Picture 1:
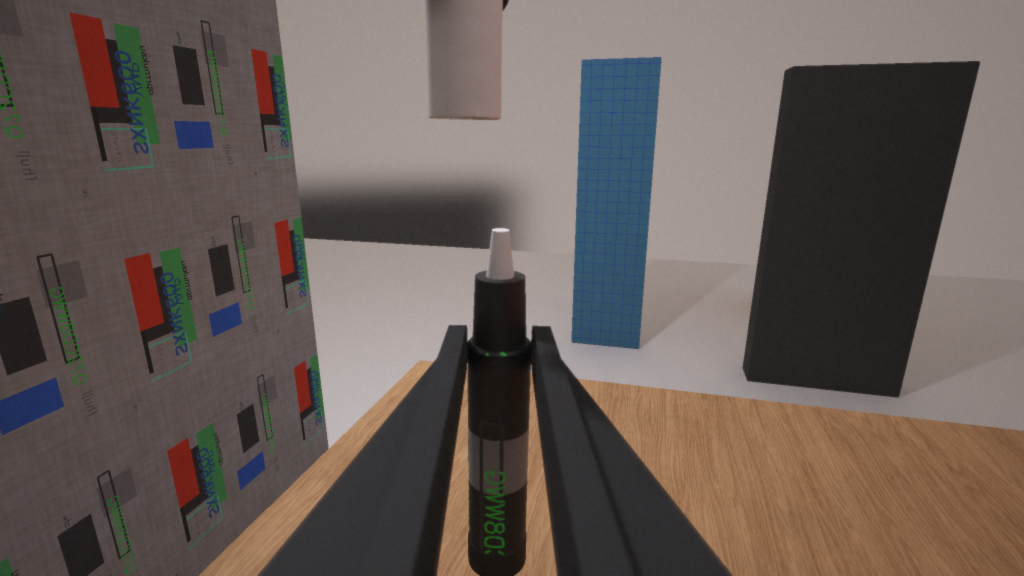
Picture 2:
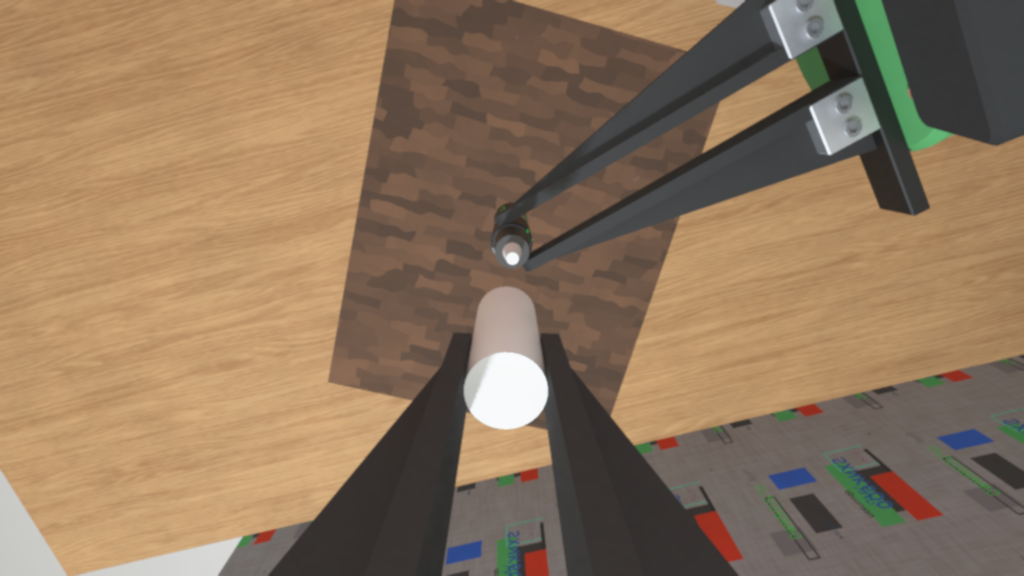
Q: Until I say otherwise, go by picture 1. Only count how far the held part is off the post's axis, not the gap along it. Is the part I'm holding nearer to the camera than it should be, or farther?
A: It's farther than it should be.

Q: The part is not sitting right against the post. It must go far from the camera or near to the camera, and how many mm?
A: Near to the camera, by 7.1 mm.

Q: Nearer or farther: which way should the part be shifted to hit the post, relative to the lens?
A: Nearer

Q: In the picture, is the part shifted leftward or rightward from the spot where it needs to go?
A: It's shifted leftward.

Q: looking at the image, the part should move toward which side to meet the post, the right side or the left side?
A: the right side

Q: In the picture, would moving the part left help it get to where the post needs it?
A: No
